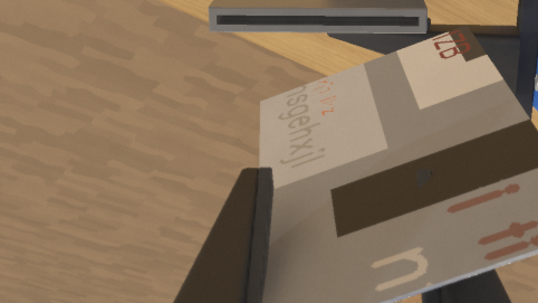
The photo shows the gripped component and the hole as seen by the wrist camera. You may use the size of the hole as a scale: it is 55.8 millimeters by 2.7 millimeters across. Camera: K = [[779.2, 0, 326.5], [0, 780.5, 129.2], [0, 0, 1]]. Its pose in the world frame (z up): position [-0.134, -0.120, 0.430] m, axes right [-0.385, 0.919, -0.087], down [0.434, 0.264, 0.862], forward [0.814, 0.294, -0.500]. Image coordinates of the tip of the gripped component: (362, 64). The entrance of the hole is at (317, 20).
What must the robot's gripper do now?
Swing the gripped component's rear end 5.4 degrees left and 6.6 degrees up in the image, pivoting on its tip. Turn it 20.6 degrees clockwise, as seen from its rear end. Move the gripped component 11.9 mm left and 5.1 mm up in the image. Then push it straight in.
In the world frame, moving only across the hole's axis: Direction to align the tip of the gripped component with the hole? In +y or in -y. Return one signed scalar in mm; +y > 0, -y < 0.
-12.7
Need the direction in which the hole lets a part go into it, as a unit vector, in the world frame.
[0.60, 0.20, -0.78]
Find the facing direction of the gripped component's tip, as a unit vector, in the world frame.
[0.55, 0.07, -0.83]
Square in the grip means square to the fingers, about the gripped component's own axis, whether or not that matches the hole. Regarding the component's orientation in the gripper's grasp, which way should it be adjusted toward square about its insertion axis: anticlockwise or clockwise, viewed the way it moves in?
Clockwise
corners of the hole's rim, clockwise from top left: (216, 15), (419, 16), (419, 26), (216, 24)
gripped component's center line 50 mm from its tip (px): (392, 167)
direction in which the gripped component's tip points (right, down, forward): [-0.07, -0.46, 0.88]
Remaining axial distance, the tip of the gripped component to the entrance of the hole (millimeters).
Unclear when looking along the axis: about 11 to 34 mm. A side view would help.
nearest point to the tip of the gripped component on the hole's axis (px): (314, 44)
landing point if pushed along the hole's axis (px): (360, 39)
